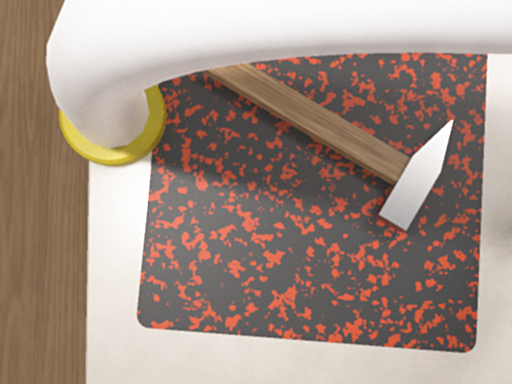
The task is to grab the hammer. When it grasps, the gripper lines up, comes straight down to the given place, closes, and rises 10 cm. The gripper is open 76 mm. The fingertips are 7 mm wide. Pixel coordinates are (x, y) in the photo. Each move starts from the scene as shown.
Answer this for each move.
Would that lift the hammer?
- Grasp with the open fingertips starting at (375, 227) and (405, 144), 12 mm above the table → Yes.
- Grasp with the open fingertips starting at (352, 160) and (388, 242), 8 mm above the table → No.
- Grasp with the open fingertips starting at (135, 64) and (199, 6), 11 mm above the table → No.
